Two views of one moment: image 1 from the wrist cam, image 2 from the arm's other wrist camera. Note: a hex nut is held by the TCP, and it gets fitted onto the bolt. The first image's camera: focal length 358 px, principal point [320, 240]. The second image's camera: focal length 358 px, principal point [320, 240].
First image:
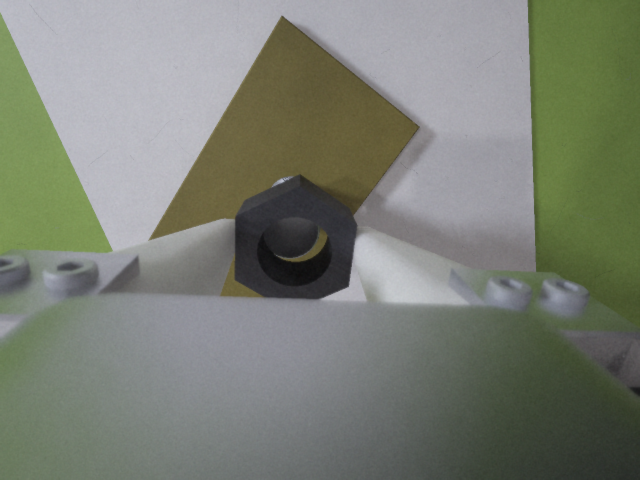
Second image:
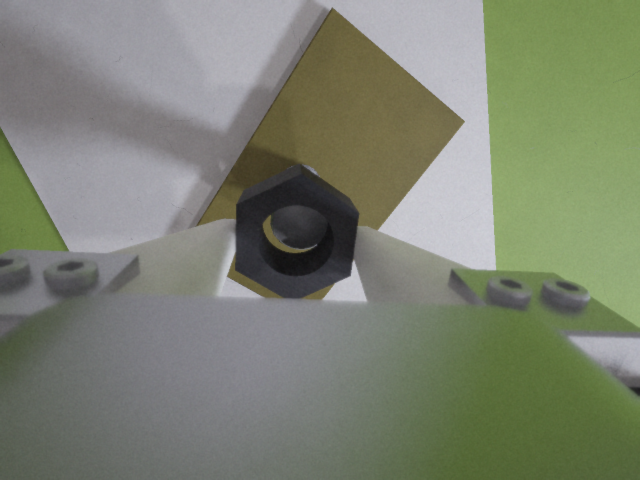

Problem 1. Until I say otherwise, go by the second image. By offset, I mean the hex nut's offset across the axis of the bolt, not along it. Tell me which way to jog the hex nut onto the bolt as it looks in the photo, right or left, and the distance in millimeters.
Right, 1.9 millimeters
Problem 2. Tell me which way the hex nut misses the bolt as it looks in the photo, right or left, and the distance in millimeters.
Left, 1.9 millimeters
